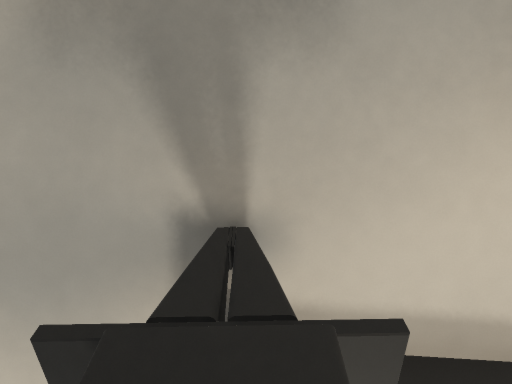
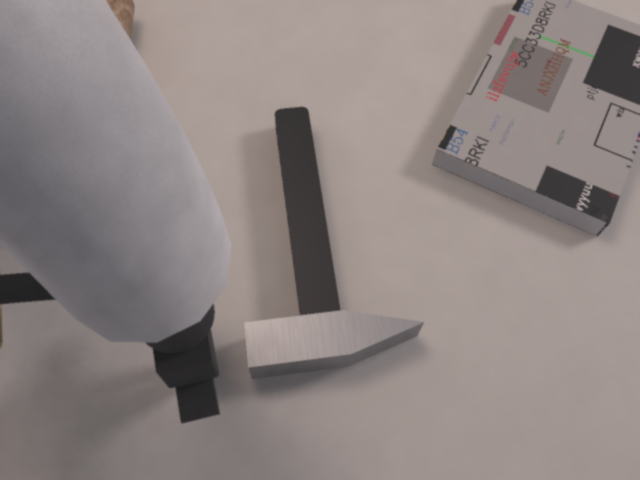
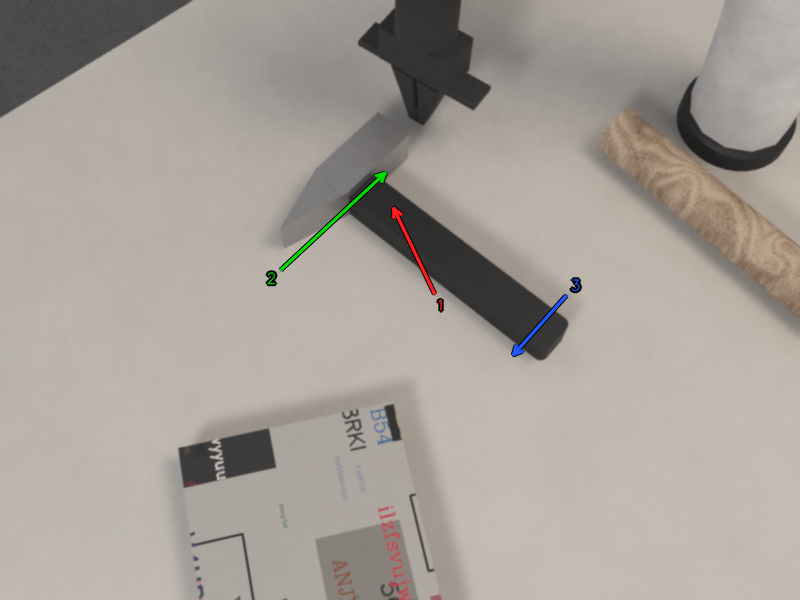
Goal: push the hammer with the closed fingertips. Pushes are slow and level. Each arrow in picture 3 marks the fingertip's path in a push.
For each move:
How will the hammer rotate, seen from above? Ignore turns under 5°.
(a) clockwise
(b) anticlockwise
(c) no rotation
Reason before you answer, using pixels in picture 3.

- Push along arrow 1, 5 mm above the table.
Center of mass: [359, 183]
Path: [434, 293] to [393, 208]
Looking along the push, its line passes 18 mm right of the center of mass.
Pushing on the right turns it counterclockwise.
Answer: b
